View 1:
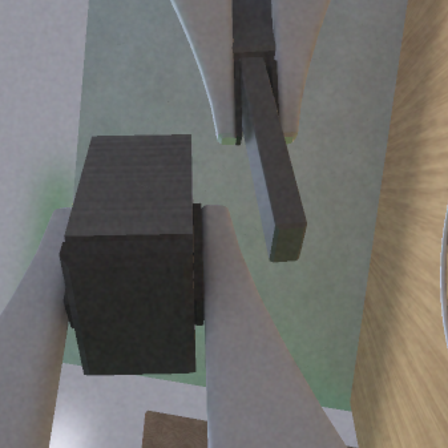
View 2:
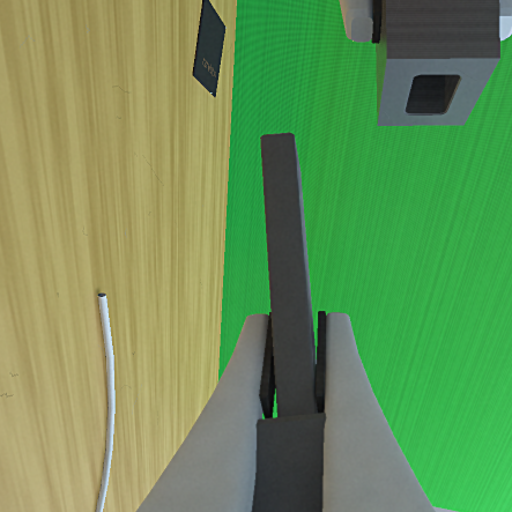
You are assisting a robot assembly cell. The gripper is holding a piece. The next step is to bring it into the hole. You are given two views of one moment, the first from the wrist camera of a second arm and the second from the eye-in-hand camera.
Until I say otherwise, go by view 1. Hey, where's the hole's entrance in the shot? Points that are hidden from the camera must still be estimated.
[146, 192]
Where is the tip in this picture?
[288, 245]
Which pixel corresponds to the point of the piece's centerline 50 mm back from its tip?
[253, 95]
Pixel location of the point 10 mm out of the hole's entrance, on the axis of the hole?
[149, 166]
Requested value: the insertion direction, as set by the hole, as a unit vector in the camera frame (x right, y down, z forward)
[0.02, 0.61, -0.79]
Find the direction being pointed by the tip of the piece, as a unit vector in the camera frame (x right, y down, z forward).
[0.10, 0.80, -0.60]
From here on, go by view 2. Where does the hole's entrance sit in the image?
[430, 96]
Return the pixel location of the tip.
[281, 152]
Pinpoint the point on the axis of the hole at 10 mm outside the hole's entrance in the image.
[431, 152]
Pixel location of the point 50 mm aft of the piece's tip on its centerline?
[298, 382]
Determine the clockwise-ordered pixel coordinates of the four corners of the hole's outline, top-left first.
[414, 75], [461, 75], [444, 114], [404, 114]
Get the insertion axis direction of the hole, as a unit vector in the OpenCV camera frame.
[-0.02, -1.00, -0.01]
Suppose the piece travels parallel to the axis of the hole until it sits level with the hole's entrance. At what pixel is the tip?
[281, 135]
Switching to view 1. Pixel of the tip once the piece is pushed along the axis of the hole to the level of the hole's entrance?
[290, 256]
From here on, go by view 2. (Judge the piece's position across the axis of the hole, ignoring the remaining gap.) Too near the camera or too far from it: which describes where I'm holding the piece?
Too far from it.
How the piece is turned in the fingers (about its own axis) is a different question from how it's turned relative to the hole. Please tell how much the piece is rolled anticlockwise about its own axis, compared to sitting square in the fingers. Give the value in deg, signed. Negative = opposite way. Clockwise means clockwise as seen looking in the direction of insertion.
+1
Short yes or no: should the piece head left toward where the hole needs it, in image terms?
No
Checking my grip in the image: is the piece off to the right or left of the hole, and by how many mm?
Left, 29.4 mm
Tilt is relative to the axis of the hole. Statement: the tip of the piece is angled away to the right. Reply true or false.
false
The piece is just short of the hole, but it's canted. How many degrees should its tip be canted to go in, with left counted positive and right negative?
-5°
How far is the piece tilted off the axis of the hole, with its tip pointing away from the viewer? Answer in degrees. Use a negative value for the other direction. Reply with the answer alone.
+15
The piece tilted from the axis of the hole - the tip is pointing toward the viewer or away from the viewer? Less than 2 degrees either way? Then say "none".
away
